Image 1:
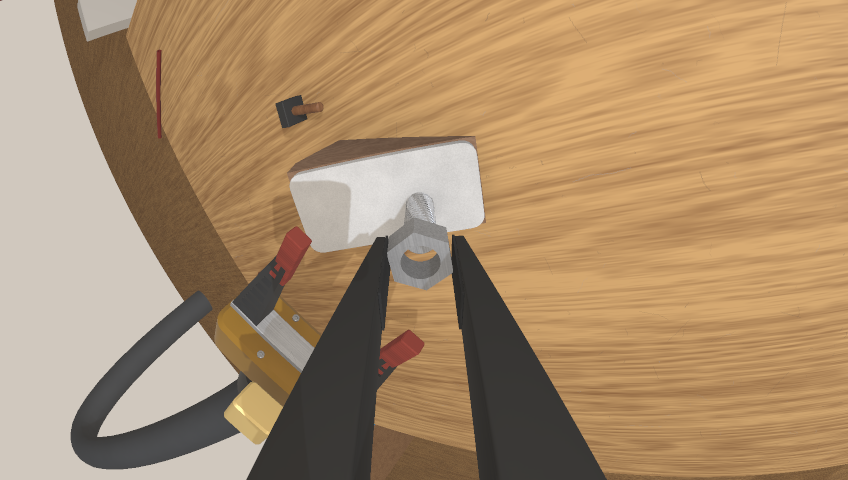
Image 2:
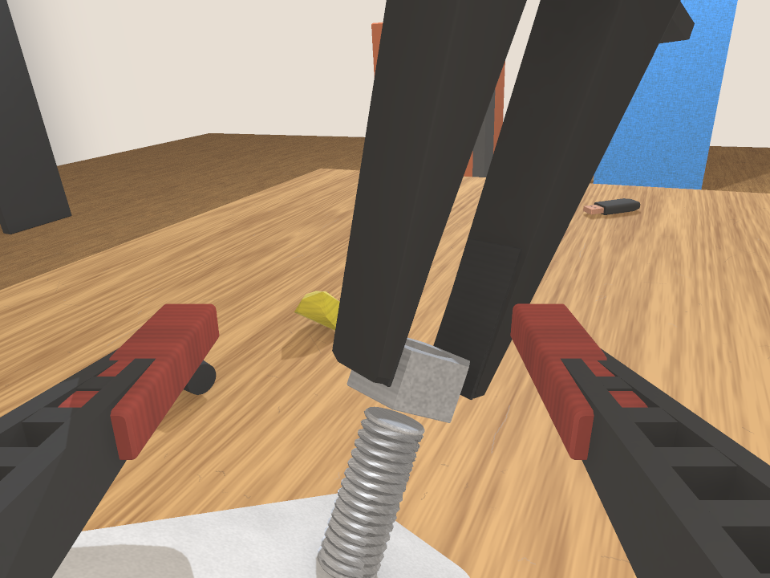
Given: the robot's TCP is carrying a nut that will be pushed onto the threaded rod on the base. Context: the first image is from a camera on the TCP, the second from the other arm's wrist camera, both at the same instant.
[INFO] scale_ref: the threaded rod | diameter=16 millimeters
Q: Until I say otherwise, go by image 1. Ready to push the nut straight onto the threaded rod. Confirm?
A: Yes. It's lined up and straight, so guide it straight on.
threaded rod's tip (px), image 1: x=420, y=240
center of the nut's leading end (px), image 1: x=420, y=245
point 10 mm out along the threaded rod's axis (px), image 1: x=420, y=251
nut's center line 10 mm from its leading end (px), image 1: x=420, y=258
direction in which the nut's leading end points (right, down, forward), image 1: [-0.01, -0.51, 0.86]
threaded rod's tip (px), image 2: x=395, y=418
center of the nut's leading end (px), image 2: x=401, y=399
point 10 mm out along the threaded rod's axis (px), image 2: x=408, y=379
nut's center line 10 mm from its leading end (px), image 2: x=414, y=360
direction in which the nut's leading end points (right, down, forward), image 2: [-0.31, 0.95, 0.01]
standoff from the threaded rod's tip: 5.0 mm
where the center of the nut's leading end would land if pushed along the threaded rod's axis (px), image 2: x=395, y=418
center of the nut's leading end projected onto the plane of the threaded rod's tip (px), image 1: x=420, y=240
